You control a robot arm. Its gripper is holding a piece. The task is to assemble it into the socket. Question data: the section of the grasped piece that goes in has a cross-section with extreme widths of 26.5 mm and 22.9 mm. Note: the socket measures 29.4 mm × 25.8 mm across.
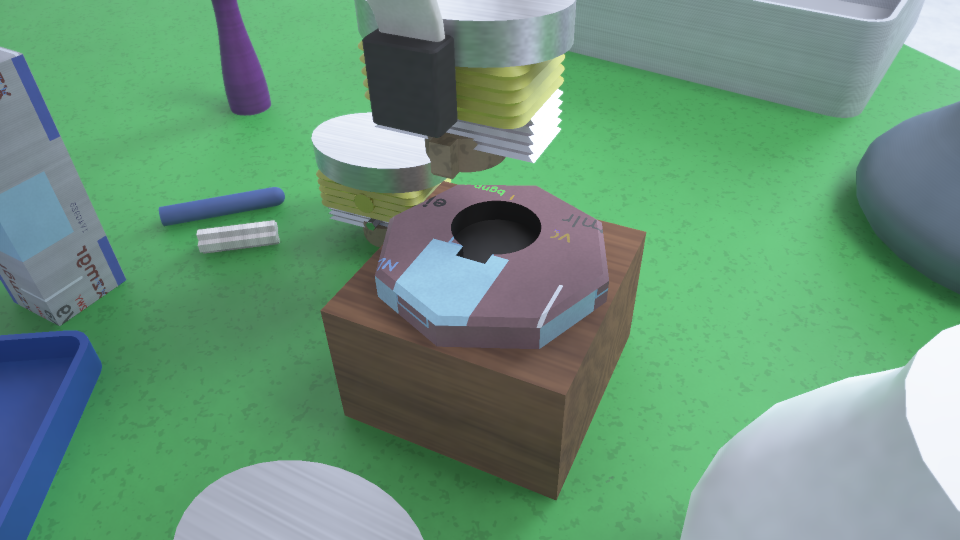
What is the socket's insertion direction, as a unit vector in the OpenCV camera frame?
[0.02, 0.77, 0.64]
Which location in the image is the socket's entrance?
[496, 226]
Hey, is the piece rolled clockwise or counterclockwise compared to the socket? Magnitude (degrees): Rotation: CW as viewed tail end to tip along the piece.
0°
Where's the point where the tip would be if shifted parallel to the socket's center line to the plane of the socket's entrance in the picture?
[470, 214]
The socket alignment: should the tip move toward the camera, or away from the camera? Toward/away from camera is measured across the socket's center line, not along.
toward
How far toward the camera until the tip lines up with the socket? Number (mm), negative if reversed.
6.0
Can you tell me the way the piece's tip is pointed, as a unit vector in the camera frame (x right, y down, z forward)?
[0.02, 0.77, 0.64]
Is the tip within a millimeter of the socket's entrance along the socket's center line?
no
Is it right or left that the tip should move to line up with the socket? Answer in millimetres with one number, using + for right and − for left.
7.3
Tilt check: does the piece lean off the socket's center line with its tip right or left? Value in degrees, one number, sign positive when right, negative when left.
0
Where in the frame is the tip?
[467, 151]
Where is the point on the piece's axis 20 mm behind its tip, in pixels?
[465, 81]
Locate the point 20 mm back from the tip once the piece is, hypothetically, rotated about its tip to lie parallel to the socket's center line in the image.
[465, 81]
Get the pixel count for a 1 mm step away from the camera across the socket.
2.1
